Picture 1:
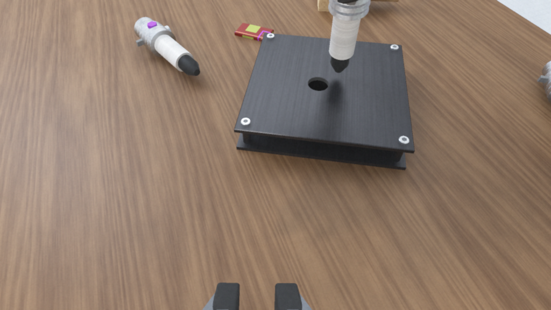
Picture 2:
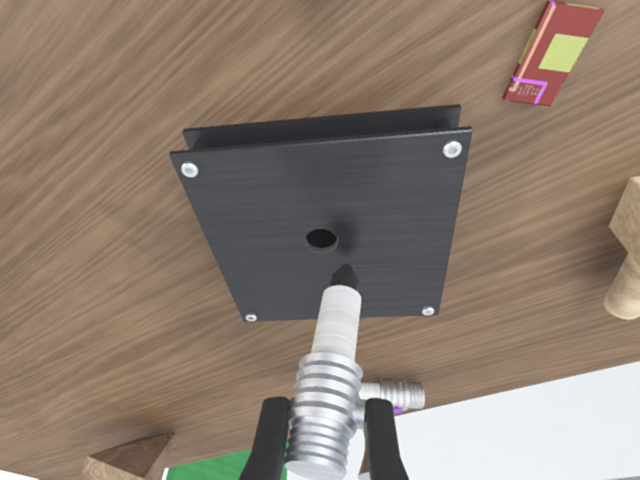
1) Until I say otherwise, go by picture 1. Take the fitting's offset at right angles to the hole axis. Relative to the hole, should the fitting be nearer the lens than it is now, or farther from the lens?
Nearer
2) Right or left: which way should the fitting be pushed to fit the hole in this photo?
It should be pushed to the left.
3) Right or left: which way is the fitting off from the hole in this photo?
It's off to the right.
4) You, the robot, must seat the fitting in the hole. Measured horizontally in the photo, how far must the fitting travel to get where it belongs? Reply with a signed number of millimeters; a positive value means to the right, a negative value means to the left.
-11 mm
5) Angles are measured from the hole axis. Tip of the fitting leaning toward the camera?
No
